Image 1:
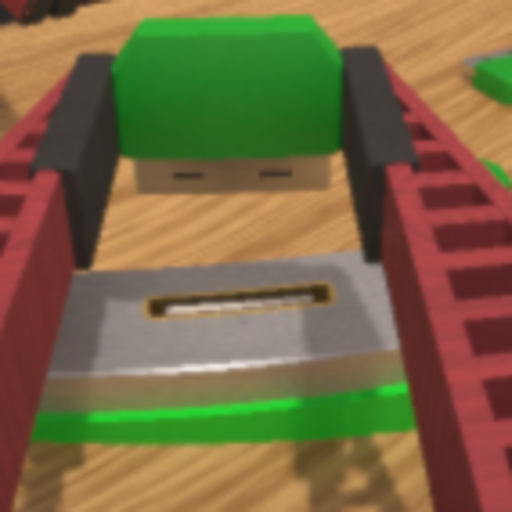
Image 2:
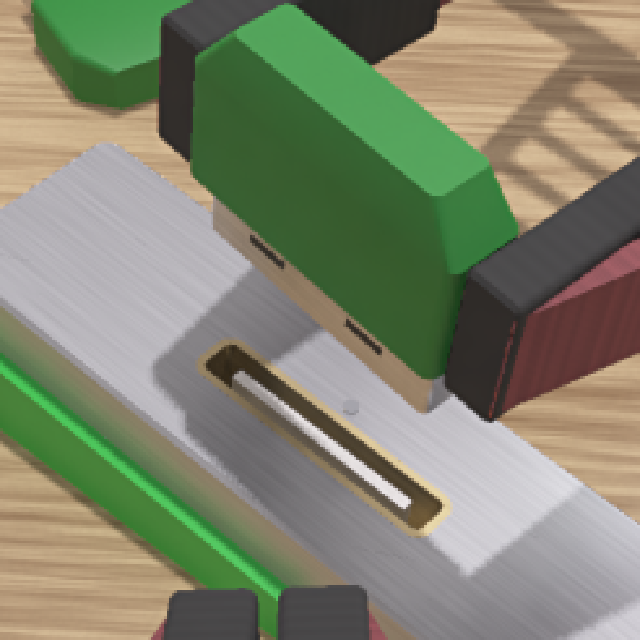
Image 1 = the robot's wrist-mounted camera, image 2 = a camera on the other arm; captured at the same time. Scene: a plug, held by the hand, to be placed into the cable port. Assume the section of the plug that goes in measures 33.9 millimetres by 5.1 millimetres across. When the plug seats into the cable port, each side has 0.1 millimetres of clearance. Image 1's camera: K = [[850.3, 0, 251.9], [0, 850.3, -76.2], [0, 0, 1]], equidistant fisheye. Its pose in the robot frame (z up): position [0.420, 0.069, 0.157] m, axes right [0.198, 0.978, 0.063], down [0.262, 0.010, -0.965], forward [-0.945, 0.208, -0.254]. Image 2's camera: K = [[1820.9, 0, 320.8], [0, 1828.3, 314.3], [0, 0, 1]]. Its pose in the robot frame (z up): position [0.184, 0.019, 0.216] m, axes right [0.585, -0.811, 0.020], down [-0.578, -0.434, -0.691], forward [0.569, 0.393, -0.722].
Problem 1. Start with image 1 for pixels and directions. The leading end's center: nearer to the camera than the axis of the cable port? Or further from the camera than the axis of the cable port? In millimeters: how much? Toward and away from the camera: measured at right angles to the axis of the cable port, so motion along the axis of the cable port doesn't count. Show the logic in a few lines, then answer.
Image 1: leading end at (233, 186), cable port at (239, 301)
Image 2: leading end at (328, 307), cable port at (321, 433)
Let g be the gap along the axis, d the offset away from image 1's camera, and s the offset to the right in image 1
s ≈ -0.2 mm
In image 1 it looks 20.3 mm out along the axis: 0.76 g + 0.65 d = 20.3
In image 2 it looks 13.4 mm out along the axis: 0.6 g - 0.63 d + 0.49 s = 13.4
Solving: g = 24.8 mm, d = 2.2 mm
Answer: 2.2 mm further
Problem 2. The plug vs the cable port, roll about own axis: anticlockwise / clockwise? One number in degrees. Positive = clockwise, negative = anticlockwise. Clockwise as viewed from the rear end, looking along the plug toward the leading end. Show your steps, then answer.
Across its leading end, its midline runs from (136, 187) to (330, 183)
Matched to the cable port, that would run from (136, 193) to (328, 178)
So it's rolled about 6° clockwise
Answer: 6
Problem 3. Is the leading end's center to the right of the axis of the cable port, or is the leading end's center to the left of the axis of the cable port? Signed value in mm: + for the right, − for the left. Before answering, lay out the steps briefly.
Leading end at (233, 186), cable port at (239, 301)
Gap along the axis ≈ 24.9 mm
Pushed straight in, it lands at (238, 294)
Its miss has a component of 1.0 px to the left
Scale that way ≈ 5.34 px/mm
Offset = 1.0 / 5.34 = 0.2 mm
Answer: -0.2
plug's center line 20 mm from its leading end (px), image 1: (228, 85)
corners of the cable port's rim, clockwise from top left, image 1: (148, 299), (327, 284), (332, 301), (148, 317)
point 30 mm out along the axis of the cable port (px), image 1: (233, 168)
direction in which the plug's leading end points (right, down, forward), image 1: [0.03, 0.96, 0.26]
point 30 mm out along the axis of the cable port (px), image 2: (346, 264)
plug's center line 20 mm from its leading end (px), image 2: (347, 175)
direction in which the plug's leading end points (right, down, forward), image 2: [-0.09, 0.64, 0.76]
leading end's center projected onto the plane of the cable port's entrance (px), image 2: (308, 445)
